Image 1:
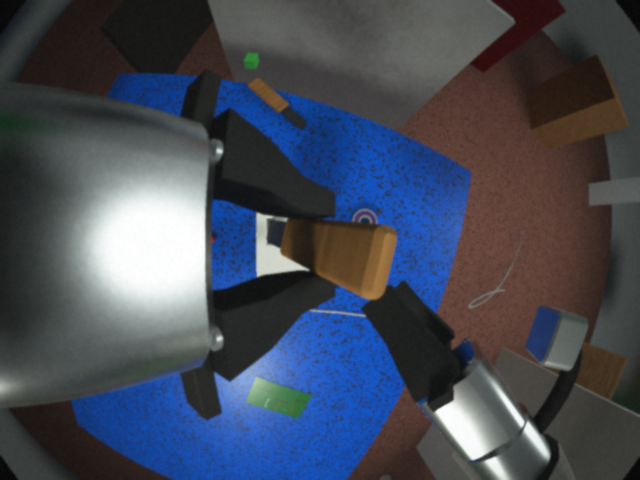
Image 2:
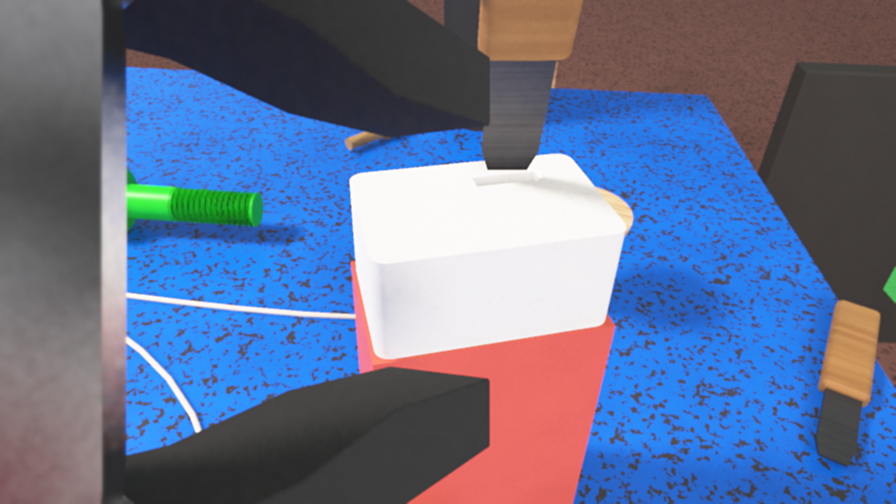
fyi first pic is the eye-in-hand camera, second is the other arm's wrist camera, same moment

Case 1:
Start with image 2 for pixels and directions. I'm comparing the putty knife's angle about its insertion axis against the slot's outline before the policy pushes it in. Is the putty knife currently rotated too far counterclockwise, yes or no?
No.

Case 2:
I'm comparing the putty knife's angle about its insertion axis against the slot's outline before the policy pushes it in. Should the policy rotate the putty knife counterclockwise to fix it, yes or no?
Yes.

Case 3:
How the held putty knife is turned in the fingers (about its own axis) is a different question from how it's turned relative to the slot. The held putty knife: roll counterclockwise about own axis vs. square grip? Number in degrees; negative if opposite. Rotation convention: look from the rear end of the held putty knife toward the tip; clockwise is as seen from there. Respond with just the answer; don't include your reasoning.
-11

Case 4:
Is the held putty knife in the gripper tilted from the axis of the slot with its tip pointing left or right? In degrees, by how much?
Left, 2 deg

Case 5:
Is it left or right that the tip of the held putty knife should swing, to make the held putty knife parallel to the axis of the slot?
Right

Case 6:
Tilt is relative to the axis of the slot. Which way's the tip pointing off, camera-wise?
Away from the camera.

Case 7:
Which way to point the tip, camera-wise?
Toward the camera.
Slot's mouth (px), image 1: [270, 230]
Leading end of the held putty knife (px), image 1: [268, 230]
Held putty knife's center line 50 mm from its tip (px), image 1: [297, 239]
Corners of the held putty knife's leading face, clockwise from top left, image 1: [269, 222], [271, 223], [267, 238], [266, 238]
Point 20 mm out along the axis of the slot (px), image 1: [267, 230]
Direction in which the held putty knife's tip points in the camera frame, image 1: [-0.47, -0.13, 0.87]
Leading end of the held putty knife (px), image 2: [507, 168]
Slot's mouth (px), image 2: [507, 176]
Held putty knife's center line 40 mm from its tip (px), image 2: [523, 50]
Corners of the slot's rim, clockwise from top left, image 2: [473, 175], [534, 168], [541, 178], [478, 185]
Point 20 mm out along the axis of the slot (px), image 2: [513, 106]
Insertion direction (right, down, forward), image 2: [-0.02, 0.80, 0.59]
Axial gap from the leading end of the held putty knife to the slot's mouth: 1.9 mm
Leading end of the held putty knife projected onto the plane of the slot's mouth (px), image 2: [506, 175]
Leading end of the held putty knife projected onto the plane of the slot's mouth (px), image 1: [269, 230]

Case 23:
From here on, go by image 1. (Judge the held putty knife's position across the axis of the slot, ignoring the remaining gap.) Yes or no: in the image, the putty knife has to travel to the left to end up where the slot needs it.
No

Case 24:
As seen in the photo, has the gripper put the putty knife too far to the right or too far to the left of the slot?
It has put it too far to the left.

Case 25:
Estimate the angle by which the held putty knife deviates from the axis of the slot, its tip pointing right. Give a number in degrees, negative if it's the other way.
-21

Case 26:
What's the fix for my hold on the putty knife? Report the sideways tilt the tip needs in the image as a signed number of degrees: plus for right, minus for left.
21°
